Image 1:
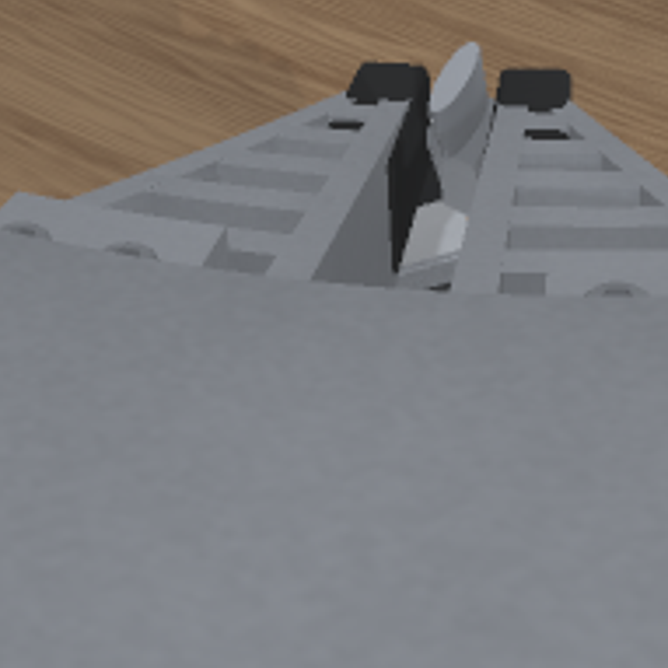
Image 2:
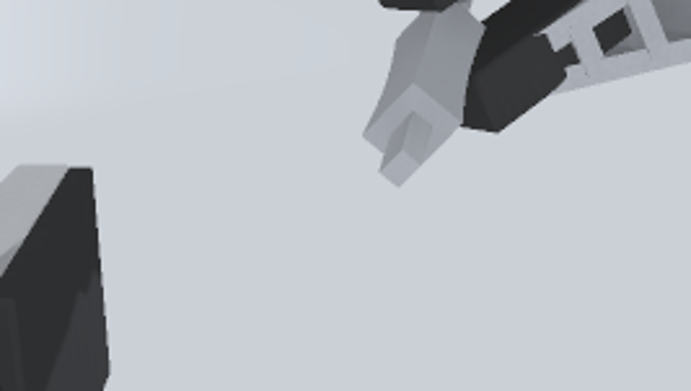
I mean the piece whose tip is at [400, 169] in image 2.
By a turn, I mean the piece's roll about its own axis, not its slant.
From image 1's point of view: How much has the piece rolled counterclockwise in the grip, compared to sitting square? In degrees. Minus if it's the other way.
-25
